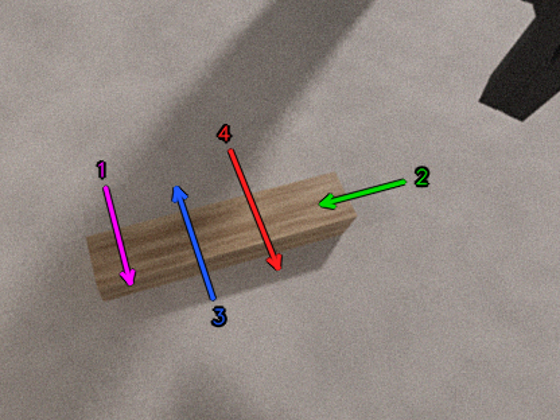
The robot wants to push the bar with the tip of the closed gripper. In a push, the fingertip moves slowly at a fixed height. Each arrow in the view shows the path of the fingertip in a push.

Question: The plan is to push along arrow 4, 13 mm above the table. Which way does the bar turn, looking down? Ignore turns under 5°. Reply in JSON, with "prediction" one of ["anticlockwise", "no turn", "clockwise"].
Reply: {"prediction": "clockwise"}
